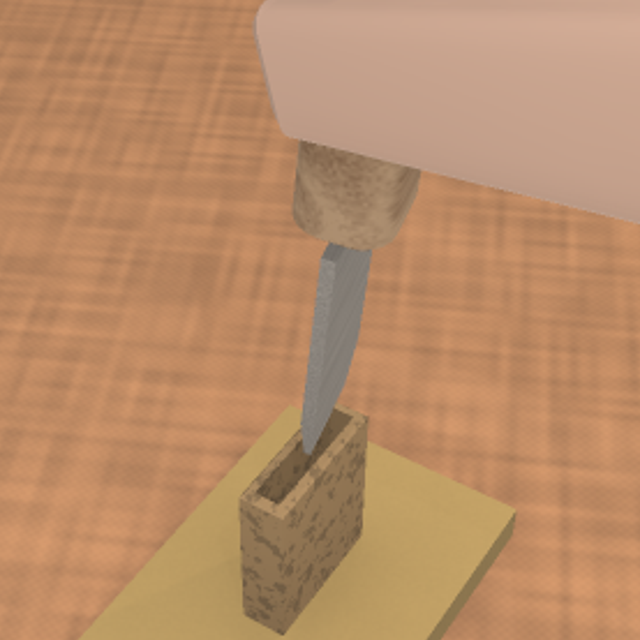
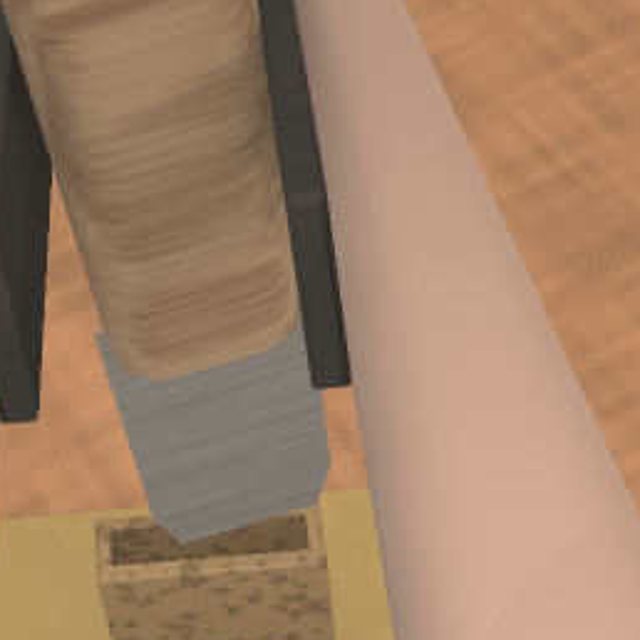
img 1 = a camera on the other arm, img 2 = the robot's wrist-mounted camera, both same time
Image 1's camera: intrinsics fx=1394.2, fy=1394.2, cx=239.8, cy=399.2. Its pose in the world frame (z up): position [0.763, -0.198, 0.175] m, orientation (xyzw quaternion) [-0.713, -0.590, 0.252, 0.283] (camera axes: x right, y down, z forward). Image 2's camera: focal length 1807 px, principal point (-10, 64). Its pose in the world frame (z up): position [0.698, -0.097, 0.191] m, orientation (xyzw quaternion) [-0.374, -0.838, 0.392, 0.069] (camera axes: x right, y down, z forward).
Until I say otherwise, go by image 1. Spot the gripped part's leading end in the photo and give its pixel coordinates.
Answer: (324, 417)
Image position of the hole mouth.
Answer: (305, 454)
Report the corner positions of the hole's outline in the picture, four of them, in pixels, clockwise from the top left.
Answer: (330, 406), (353, 417), (278, 505), (254, 493)
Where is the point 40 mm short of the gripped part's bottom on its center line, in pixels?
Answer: (356, 197)
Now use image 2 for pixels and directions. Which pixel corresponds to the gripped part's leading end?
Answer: (247, 519)
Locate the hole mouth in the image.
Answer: (208, 539)
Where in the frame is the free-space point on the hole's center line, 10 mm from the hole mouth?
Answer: (198, 483)
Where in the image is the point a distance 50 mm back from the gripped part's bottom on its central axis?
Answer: (180, 227)
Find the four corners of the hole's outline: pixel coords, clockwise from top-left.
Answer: (109, 530), (305, 514), (309, 549), (111, 565)
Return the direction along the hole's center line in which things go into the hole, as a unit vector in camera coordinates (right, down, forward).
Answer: [0.18, 0.71, 0.68]
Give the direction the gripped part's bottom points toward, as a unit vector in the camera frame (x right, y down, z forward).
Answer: [0.21, 0.63, 0.75]
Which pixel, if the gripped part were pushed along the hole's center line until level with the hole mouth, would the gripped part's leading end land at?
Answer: (250, 541)
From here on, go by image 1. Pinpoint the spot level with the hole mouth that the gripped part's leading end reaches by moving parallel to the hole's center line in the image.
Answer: (324, 437)
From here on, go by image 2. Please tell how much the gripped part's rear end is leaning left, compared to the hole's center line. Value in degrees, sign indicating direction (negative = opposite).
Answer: 2
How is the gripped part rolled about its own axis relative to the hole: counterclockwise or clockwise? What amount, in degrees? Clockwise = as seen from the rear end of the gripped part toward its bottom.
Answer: counterclockwise, 12 degrees
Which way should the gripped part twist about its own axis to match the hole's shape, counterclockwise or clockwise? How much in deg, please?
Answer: clockwise, 12 degrees
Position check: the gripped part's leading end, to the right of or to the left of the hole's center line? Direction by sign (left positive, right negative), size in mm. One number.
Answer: -4.0
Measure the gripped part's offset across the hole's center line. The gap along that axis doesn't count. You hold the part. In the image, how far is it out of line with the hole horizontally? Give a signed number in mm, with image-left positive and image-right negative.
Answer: -4.0 mm
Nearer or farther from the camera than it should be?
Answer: nearer
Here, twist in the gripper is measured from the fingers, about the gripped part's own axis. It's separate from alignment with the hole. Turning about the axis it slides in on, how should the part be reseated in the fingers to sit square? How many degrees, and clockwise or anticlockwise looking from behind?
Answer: 12 degrees clockwise
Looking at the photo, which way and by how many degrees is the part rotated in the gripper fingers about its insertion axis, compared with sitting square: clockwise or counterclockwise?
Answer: counterclockwise, 12°
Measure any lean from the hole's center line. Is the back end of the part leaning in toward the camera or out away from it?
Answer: toward
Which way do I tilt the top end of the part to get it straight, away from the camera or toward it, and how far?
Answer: Away from the camera, 6 degrees
